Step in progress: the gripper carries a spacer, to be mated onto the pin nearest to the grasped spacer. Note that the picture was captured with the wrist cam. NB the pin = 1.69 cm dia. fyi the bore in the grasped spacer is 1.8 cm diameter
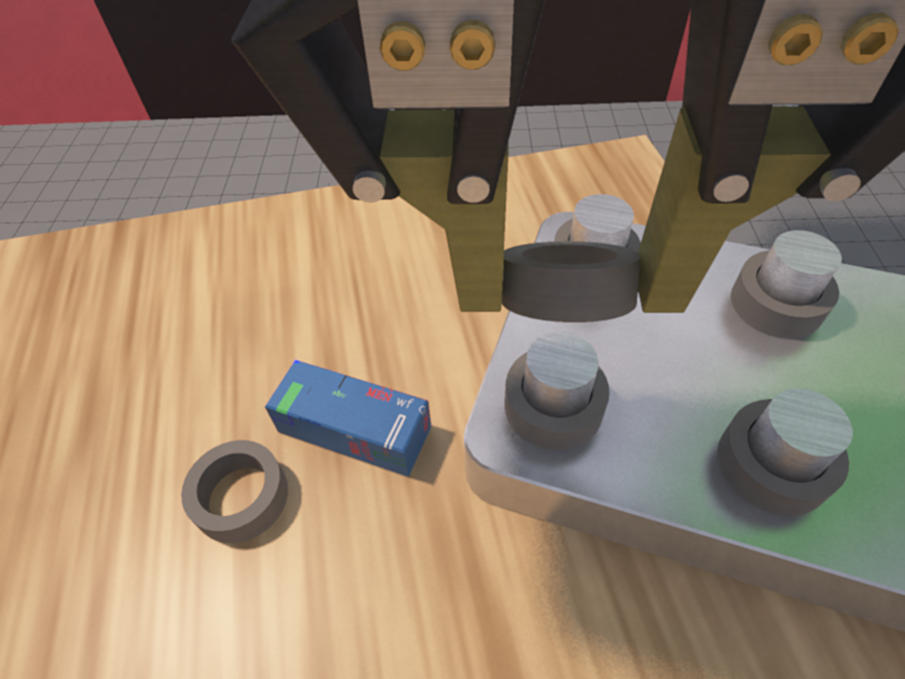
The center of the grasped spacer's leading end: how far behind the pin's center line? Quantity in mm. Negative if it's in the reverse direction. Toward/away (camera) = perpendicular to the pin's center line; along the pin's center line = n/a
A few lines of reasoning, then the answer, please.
Lower end at (567, 302), pin at (562, 359)
Gap along the axis ≈ 27.5 mm
Pushed straight on, it lands at (553, 380)
Its miss has a component of 22.5 px toward the viewer
Scale that way ≈ 3.48 px/mm
Offset = 22.5 / 3.48 = 6.5 mm
=> -6.5
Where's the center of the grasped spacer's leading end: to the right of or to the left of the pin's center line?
Left
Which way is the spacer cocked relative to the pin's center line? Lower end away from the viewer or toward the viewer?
Toward
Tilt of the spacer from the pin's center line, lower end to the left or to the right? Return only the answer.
Right
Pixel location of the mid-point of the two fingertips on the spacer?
(568, 288)
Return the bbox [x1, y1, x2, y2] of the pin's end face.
[527, 331, 598, 389]
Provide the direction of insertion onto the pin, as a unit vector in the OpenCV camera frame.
[0.03, 0.61, 0.79]
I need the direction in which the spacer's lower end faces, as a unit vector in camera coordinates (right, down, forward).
[0.03, 0.94, 0.34]
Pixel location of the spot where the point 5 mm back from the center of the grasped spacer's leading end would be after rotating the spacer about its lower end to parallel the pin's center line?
(570, 284)
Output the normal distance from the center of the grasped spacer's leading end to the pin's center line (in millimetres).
6.6
